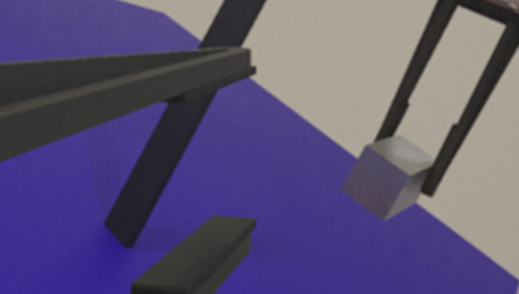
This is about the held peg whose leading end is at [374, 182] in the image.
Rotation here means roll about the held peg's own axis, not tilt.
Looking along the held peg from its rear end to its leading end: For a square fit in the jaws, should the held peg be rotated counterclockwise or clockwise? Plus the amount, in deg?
Clockwise, 8°
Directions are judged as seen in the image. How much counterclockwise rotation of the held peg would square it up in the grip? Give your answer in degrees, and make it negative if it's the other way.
+8
